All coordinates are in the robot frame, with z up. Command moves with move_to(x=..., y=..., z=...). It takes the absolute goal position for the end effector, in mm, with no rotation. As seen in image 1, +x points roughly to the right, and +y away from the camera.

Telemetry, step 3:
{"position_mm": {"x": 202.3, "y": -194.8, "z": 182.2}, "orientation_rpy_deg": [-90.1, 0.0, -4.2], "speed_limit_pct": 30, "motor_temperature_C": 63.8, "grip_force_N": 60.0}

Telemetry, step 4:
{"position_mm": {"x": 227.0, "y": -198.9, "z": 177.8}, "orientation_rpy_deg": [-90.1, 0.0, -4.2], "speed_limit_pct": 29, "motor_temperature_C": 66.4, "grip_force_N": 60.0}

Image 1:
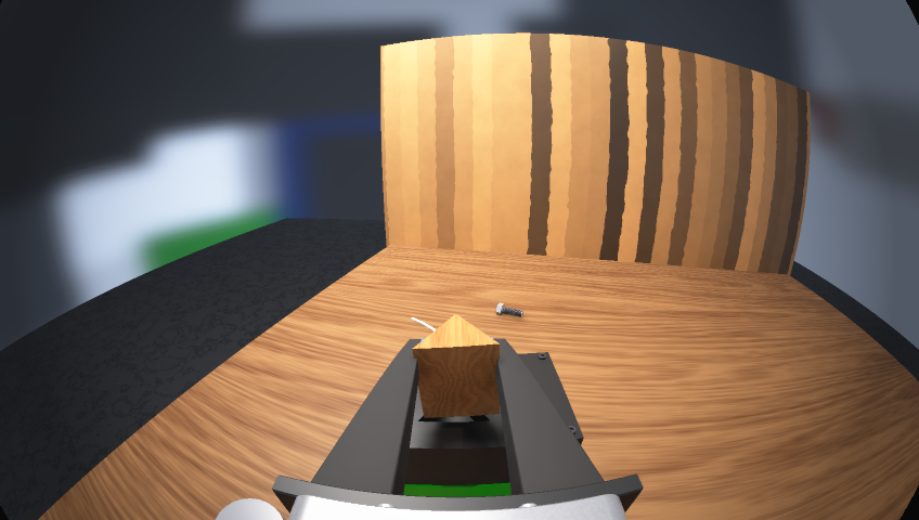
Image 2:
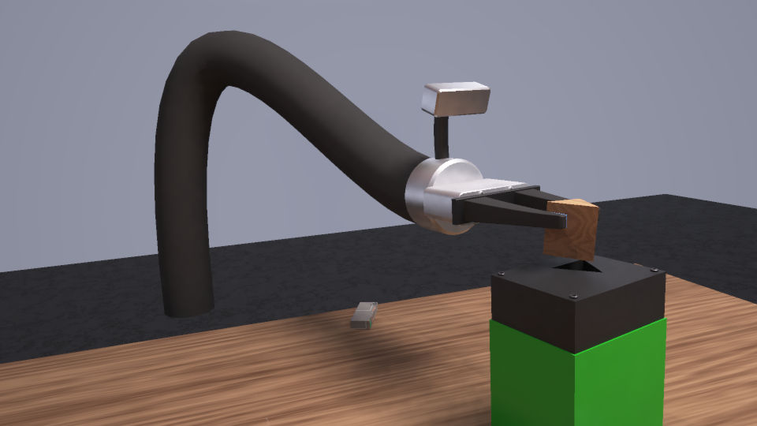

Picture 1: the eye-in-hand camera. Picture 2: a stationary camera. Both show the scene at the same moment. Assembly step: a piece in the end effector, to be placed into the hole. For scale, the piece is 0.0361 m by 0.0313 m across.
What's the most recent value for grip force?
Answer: 60.0 N

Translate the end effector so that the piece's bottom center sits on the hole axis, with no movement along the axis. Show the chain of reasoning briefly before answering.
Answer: Now at {"x": 227.0, "y": -198.9, "z": 177.8}
Move by {"x": -3.5, "y": 5.1, "z": 0.0}
x: 227.0 - 3.5 = 223.5
y: -198.9 + 5.1 = -193.8
z: 177.8 + 0.0 = 177.8
So: move_to(x=223.5, y=-193.8, z=177.8)

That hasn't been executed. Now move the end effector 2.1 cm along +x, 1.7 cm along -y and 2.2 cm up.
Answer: move_to(x=248.0, y=-215.9, z=199.8)

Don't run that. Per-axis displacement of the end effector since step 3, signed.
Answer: {"x": 24.7, "y": -4.1, "z": -4.4}
